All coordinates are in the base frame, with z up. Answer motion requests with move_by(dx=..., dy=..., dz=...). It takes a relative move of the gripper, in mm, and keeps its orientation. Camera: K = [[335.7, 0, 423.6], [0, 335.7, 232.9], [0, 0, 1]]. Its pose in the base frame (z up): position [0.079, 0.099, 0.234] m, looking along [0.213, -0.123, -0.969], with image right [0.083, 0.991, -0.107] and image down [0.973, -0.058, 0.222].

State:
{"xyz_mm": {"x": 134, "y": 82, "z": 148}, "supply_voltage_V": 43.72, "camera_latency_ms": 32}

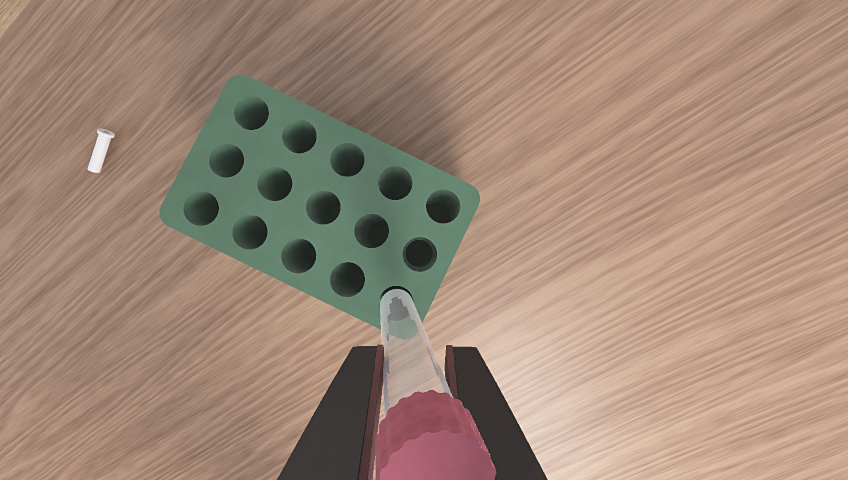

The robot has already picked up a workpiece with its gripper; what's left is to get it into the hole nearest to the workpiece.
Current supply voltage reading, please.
43.72 V
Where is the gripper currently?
{"x": 134, "y": 82, "z": 148}
